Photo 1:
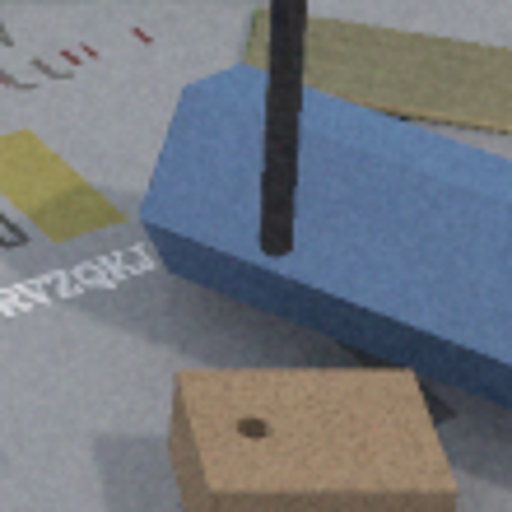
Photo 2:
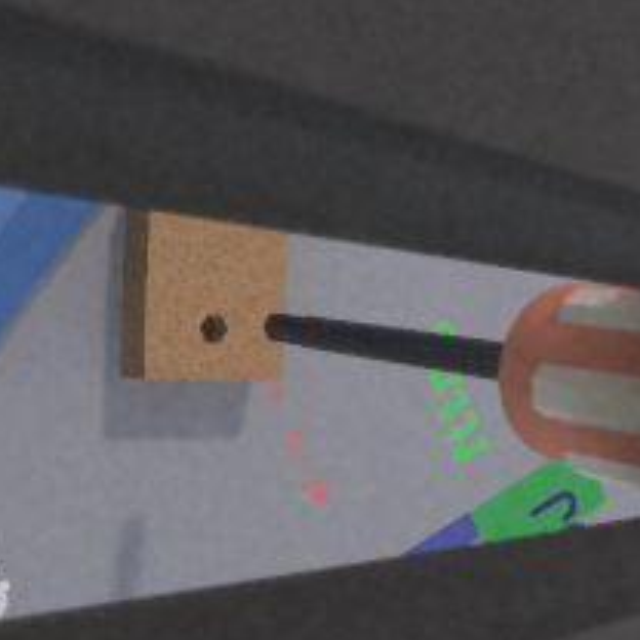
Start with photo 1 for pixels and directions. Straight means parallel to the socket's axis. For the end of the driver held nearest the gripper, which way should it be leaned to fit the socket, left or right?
right
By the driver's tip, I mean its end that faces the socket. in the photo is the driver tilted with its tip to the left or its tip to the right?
right
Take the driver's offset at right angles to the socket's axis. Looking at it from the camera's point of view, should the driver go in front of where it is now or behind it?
front
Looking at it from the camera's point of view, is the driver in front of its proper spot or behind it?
behind
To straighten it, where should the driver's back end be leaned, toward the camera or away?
It should be leaned away from the camera.
